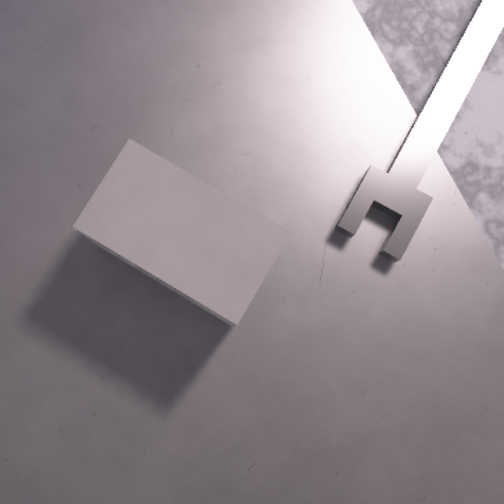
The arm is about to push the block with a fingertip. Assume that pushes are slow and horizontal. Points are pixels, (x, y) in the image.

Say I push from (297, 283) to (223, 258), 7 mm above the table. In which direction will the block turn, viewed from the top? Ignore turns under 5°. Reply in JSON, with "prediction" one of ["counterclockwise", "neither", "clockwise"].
{"prediction": "neither"}
